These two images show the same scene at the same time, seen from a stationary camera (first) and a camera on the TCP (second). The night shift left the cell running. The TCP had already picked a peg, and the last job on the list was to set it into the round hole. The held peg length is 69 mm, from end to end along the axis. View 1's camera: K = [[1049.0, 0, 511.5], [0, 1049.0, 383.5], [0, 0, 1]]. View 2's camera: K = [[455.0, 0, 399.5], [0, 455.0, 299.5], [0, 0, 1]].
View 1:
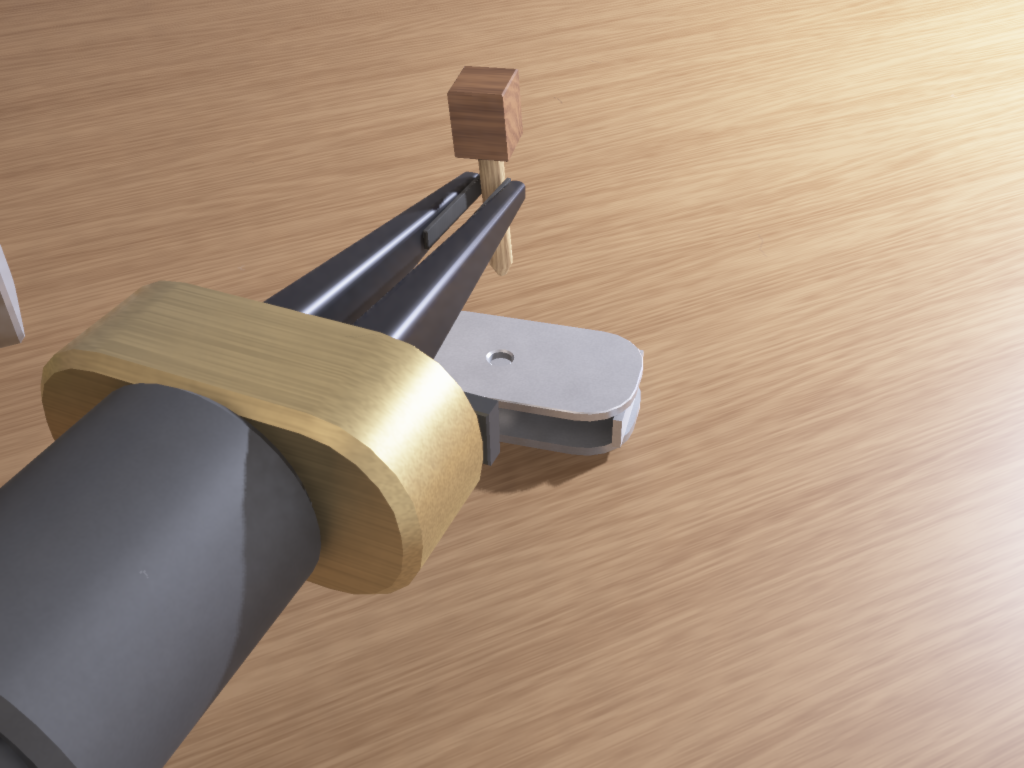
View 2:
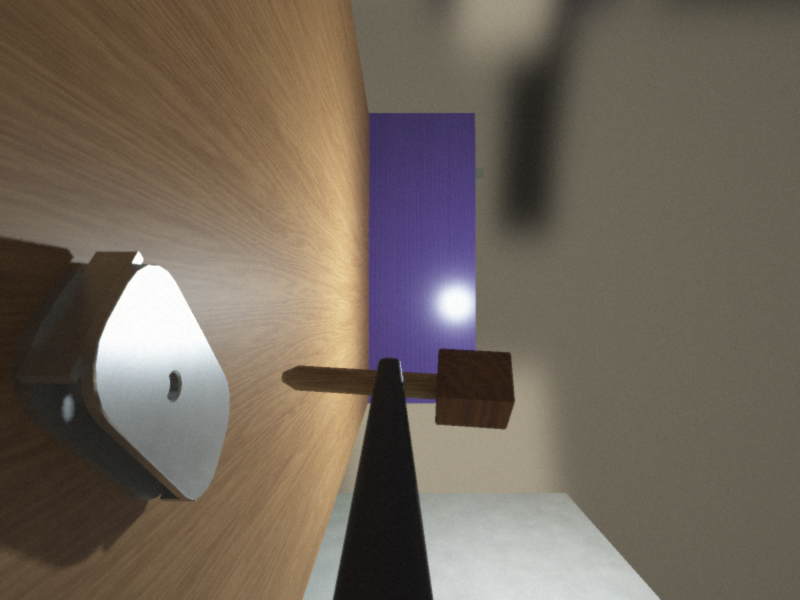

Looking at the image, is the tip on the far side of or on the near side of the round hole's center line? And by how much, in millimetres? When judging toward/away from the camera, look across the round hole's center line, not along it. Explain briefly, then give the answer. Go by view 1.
View 1: tip at (502, 272), round hole at (500, 357)
View 2: tip at (283, 376), round hole at (174, 386)
Let g be the gap along the axis, d the offset away from view 1's camera, and s the offset to the right in view 1
s ≈ 1.4 mm
In view 1 it looks 27.9 mm out along the axis: 0.8 g + 0.6 d = 27.9
In view 2 it looks -2.8 mm across the axis (down is positive): -0.97 d + 0.24 s = -2.8
Solving: g = 32.5 mm, d = 3.2 mm
=> far side, 3.2 mm
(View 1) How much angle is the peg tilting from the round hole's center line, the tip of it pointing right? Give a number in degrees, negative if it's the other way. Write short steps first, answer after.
Tip at (502, 272)
50 mm back along its center line: (488, 138)
If it were straight, that would be at (498, 131)
The difference has a component of 10.0 px left
At about 3.34 px/mm, that's 10.0 / 3.34 = 3.0 mm
Its tail end leans asin(3.0 / 50) = 3° that way, so its tip points right
=> 3
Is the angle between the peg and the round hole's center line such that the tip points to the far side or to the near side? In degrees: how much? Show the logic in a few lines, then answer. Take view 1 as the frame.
If it were straight, the peg would be seen about 58° from end-on
It's seen about 53° from end-on
Its tail end leans 58 - 53 = 5° to the near side, so its tip points to the far side
=> far side, 5°
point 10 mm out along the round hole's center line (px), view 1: (499, 334)
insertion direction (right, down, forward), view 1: [0.02, 0.78, 0.62]
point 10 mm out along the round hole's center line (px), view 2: (207, 386)
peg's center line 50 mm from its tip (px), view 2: (445, 387)
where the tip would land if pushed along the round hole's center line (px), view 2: (178, 376)
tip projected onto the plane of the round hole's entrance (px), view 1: (504, 351)
